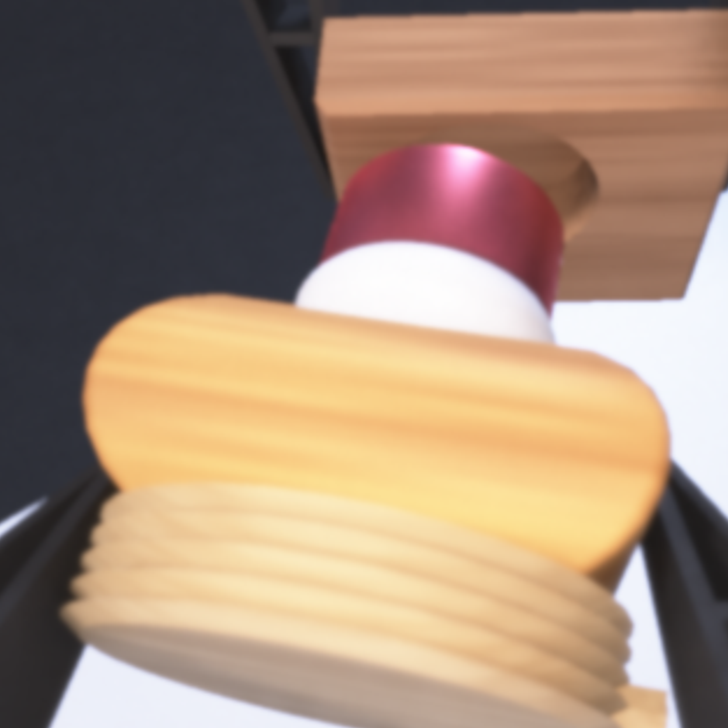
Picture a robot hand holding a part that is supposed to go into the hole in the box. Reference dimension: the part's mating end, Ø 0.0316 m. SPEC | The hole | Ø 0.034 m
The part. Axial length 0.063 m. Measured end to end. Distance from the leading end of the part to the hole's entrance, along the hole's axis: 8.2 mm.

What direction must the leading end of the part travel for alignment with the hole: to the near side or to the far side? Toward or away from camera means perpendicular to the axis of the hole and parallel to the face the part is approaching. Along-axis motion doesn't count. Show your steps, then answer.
Tip at [454, 218], hole at [487, 200]
Gap along the axis ≈ 8.2 mm
Pushed straight in, it lands at [454, 173]
Its miss has a component of 27.7 px to the near side
Scale that way ≈ 4.24 px/mm
Offset = 27.7 / 4.24 = 6.5 mm
Answer: Far side
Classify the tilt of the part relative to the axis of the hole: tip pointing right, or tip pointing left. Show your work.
Tip at [454, 218]
50 mm back along its center line: [370, 572]
If it were straight, that would be at [453, 580]
The difference has a component of 83.1 px left
At about 9.05 px/mm, that's 83.1 / 9.05 = 9.2 mm
Its back end leans asin(9.2 / 50) = 11° that way, so its tip points right
Answer: Right
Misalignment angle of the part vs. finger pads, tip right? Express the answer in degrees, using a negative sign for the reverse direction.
11
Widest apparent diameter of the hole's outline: 224 px
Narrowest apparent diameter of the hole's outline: 139 px
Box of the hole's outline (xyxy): [375, 123, 599, 262]
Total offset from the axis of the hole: 8.1 mm
